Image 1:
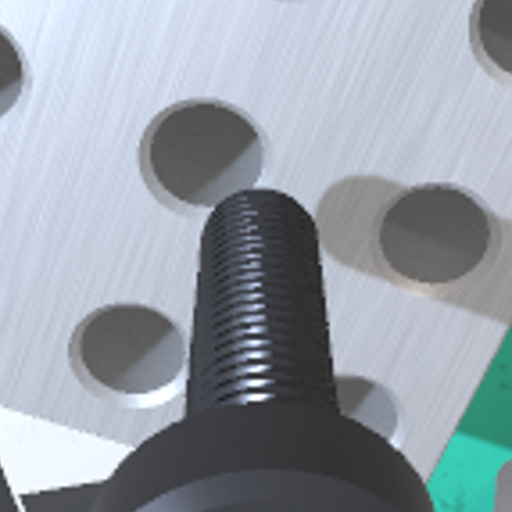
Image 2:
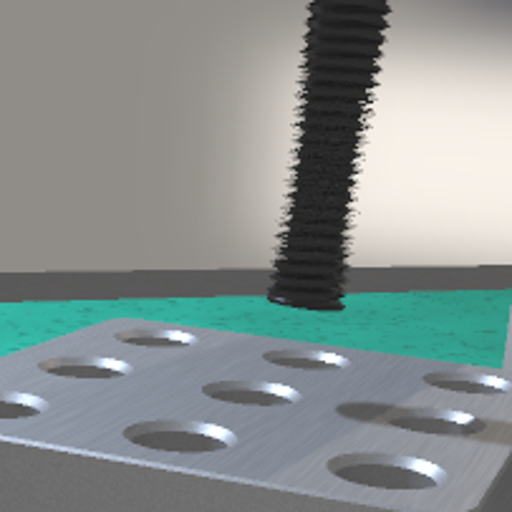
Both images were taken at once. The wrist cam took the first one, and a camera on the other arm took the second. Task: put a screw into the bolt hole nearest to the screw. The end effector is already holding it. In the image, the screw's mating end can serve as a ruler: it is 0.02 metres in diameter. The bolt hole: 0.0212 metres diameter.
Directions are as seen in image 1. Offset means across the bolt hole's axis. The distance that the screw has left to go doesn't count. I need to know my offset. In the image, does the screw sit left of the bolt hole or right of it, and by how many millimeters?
Right of it, 11.7 mm
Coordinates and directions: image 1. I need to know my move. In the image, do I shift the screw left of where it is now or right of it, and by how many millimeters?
Left of it, 11.7 mm
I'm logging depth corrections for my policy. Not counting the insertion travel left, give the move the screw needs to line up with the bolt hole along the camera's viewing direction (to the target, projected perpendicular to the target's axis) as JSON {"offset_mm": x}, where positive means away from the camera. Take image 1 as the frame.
{"offset_mm": -1.5}
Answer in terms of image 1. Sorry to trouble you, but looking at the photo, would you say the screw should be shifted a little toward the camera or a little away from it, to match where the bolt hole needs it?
toward
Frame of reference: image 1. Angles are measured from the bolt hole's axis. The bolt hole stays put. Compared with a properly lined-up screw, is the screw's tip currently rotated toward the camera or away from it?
The tip is rotated 4° away from the camera.
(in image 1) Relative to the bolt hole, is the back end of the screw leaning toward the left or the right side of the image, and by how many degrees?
Toward the right side, 3 degrees
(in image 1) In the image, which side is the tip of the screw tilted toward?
Left
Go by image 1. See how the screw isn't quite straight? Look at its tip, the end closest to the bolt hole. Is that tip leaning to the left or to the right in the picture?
Left
